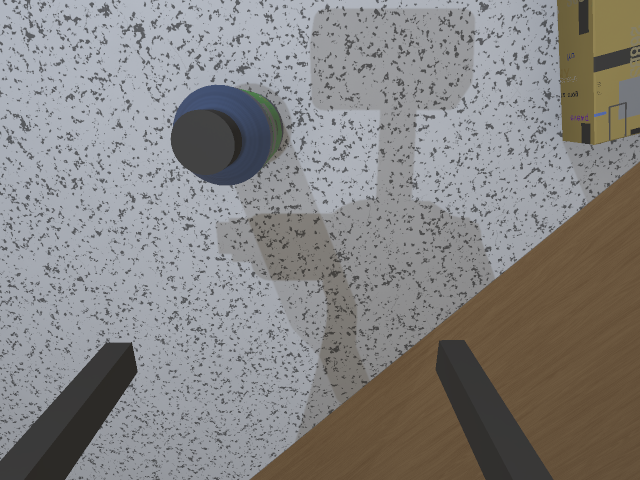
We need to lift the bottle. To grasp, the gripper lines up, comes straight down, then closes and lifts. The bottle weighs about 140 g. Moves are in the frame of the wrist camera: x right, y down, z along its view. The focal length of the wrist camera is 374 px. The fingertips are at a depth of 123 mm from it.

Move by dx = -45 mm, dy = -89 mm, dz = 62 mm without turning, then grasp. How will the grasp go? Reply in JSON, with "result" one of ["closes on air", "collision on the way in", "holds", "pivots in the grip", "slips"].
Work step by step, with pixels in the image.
Open fingertips: (106, 137) and (306, 137)
Their height above the table: 96 mm
Way in: clear.
The fingers overlap it by 22 mm from their tips.
Width at the pads: 30 mm
Once gripped, the pads press on it about 20° from head-on.
Weight: about 140 g
Center of mass: (234, 133), 1 mm horizontally from the middle of where it's gripped
The pads can hold that.
Answer: {"result": "holds"}
